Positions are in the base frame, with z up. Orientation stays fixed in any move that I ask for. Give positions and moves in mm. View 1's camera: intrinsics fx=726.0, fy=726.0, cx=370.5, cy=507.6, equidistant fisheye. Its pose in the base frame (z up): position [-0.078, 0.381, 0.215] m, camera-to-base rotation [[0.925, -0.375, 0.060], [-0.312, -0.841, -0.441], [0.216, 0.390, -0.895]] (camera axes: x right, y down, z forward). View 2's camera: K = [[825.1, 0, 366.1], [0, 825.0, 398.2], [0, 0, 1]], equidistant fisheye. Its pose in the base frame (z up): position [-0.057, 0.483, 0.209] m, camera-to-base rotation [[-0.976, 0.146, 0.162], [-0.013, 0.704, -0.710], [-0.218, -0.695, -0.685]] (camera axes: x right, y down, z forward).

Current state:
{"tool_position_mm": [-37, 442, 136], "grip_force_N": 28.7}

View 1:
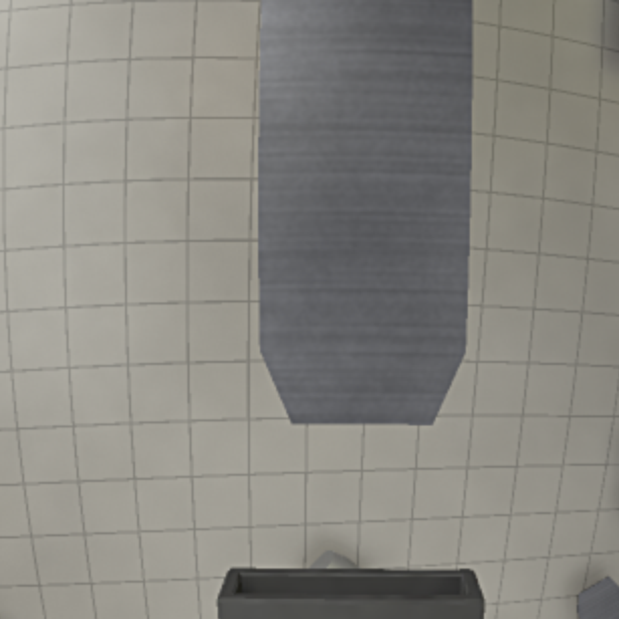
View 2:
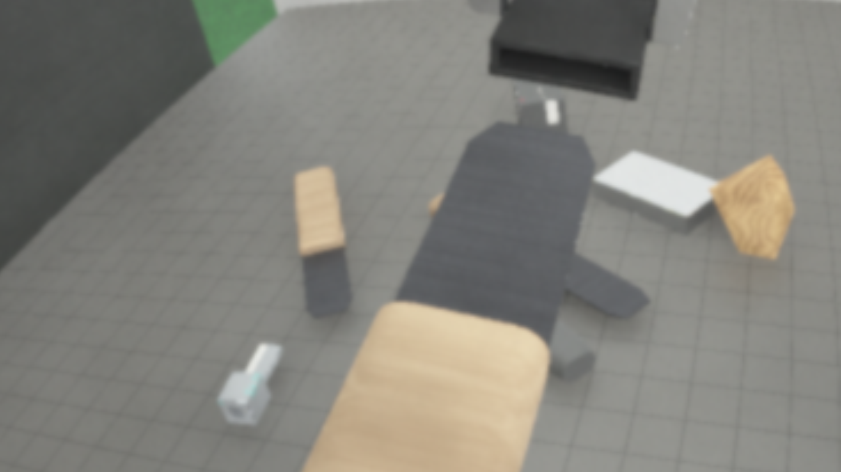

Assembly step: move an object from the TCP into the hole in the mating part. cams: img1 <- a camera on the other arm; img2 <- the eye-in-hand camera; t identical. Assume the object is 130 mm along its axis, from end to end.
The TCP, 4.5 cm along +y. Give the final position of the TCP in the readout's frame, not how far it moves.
[-37, 487, 136]

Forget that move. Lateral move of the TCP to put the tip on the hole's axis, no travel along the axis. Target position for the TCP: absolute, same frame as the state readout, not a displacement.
[-39, 443, 139]
